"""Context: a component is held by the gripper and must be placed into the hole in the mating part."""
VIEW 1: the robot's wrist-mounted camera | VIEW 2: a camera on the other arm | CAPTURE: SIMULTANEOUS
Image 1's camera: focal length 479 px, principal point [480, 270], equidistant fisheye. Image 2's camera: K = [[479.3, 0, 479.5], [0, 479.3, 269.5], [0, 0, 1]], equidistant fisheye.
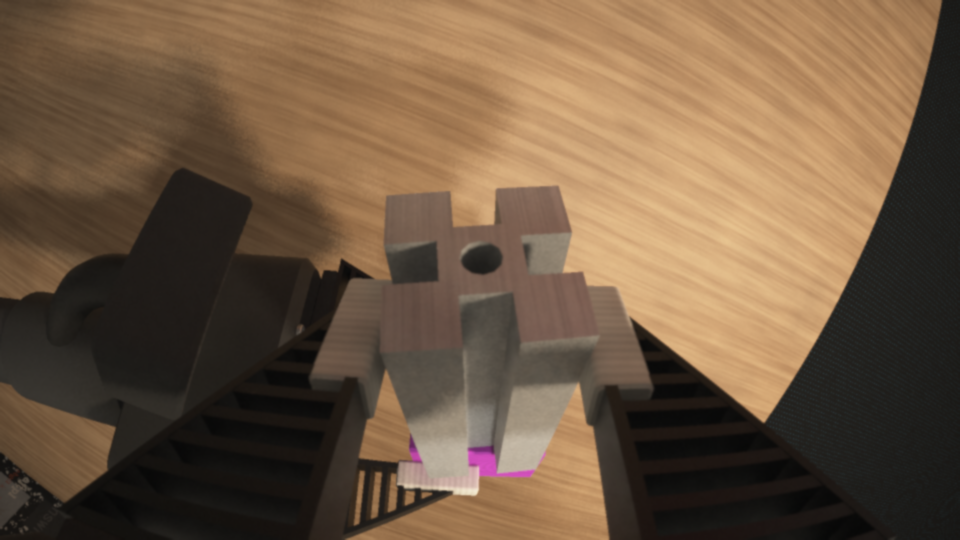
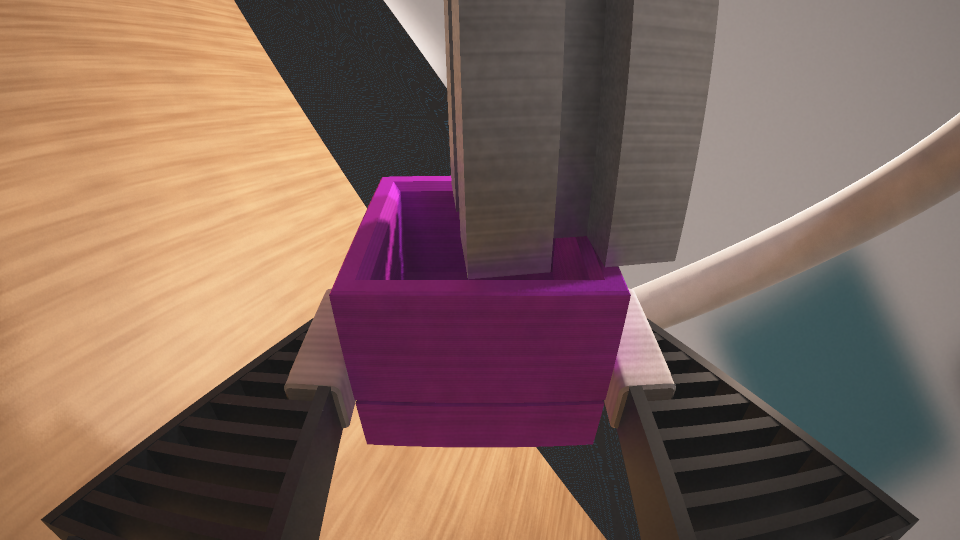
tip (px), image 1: [478, 425]
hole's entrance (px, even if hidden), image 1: [479, 390]
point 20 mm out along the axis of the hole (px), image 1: [482, 362]
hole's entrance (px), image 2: [479, 220]
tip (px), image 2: [551, 216]
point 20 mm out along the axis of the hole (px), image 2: [479, 98]
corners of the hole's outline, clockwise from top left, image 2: [399, 184], [560, 184], [592, 273], [367, 273]
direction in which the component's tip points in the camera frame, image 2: [0.02, 0.82, 0.58]
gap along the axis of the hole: 1 mm
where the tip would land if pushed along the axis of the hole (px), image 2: [550, 221]
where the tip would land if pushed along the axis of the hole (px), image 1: [477, 426]
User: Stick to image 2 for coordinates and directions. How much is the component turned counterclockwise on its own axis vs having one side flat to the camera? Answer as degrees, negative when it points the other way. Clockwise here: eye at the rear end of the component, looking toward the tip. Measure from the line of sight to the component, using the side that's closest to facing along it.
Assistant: 16.2
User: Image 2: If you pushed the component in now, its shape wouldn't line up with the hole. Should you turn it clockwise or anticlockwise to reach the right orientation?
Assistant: Turn it clockwise.
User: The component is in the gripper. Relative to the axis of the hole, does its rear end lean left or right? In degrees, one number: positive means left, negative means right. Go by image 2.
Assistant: 0.8
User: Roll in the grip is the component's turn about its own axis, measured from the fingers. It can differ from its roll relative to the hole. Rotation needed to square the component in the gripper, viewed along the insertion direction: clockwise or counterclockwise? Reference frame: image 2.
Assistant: Clockwise
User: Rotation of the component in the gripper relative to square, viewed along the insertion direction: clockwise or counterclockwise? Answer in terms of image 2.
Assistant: Counterclockwise
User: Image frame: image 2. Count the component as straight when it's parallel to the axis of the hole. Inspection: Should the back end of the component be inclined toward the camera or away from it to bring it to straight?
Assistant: The back end should be inclined 1.8° away from the camera.
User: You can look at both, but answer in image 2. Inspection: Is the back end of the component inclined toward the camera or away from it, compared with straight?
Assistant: The back end is inclined 1.8° toward the camera.
